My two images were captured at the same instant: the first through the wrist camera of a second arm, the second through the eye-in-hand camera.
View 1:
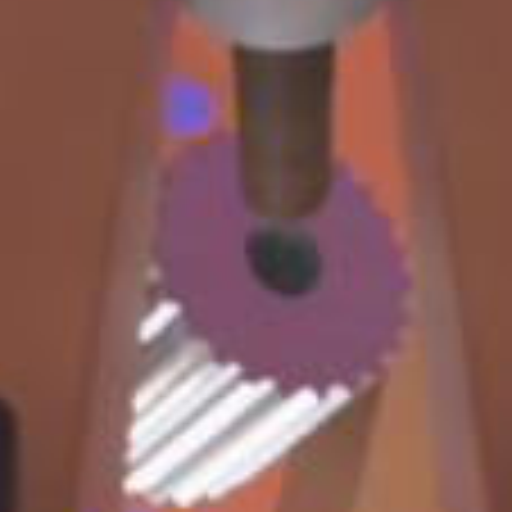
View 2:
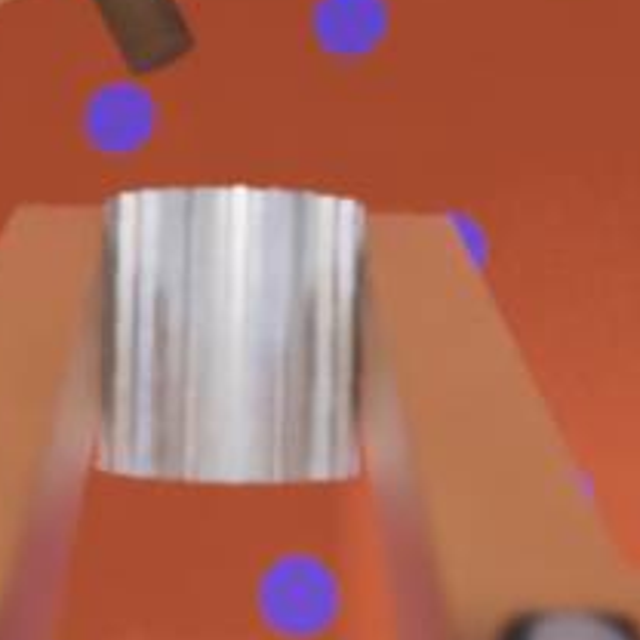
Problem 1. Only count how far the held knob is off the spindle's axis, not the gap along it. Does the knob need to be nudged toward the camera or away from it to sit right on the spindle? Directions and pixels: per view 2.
Toward it
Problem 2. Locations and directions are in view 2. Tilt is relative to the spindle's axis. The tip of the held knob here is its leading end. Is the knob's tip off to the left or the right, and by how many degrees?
The right, 28°
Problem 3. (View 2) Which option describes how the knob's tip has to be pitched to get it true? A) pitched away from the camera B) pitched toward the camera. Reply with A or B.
B
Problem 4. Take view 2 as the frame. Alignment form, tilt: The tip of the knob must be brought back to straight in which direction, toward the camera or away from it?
The tip must be brought back 3° toward the camera.
